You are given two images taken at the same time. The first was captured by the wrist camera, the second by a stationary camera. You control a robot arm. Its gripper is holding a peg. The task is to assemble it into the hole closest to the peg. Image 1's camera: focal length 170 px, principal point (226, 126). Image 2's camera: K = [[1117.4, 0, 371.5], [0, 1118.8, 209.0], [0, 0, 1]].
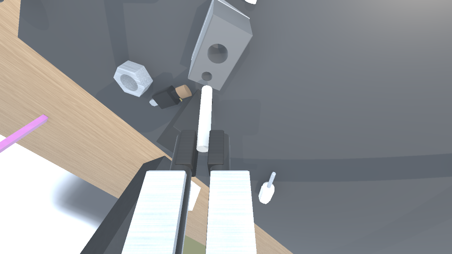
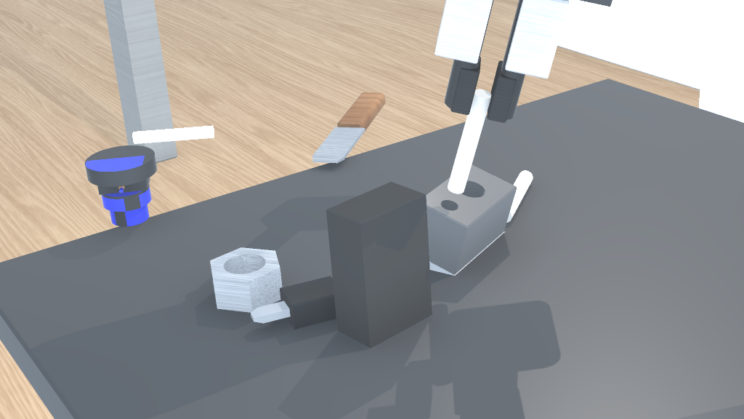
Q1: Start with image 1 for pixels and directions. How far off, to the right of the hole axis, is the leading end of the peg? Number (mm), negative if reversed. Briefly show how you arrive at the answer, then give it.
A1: Tip at (207, 89), hole at (206, 76)
Gap along the axis ≈ 14.4 mm
Pushed straight in, it lands at (207, 79)
Its miss has a component of 1.4 px to the right
Scale that way ≈ 1.02 px/mm
Offset = 1.4 / 1.02 = 1.4 mm
Answer: 1.4
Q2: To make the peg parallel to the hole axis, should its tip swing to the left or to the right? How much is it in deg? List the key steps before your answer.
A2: Tip at (207, 89)
50 mm back along its center line: (204, 133)
If it were straight, that would be at (203, 132)
The difference has a component of 1.1 px to the right
At about 1.31 px/mm, that's 1.1 / 1.31 = 0.8 mm
Its rear end leans asin(0.8 / 50) = 1° that way, so its tip points to the left
Answer: right, 1 deg
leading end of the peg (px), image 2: (455, 188)
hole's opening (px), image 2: (449, 205)
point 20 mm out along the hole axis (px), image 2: (457, 176)
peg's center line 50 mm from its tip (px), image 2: (476, 115)
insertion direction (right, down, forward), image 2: [-0.18, 0.81, 0.55]
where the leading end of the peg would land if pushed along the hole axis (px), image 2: (450, 209)
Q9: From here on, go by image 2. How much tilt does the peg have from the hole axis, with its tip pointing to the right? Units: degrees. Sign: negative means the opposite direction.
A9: -1
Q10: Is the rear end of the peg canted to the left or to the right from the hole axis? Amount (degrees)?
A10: right, 1 deg
